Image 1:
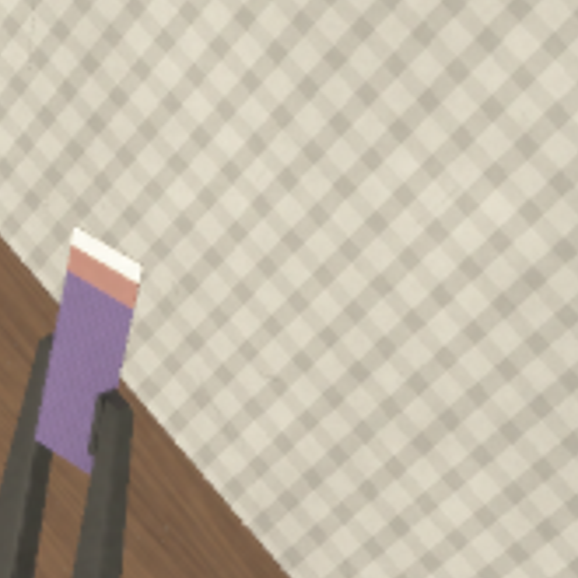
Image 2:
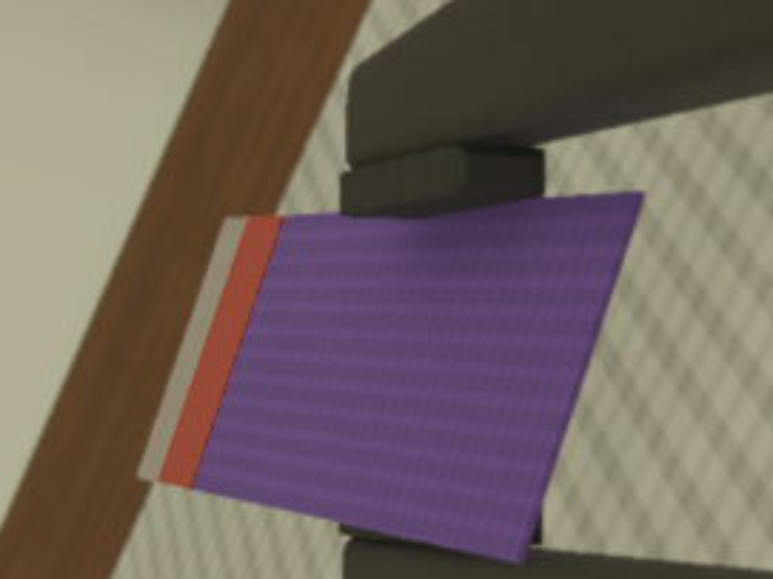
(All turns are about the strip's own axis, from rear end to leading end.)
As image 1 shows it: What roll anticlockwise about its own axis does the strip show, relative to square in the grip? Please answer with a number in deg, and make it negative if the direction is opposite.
+19
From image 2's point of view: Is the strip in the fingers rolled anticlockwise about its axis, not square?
no
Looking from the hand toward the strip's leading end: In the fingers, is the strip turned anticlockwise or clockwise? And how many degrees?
19° clockwise
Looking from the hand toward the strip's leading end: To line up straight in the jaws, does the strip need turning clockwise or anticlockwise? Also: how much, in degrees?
19° anticlockwise
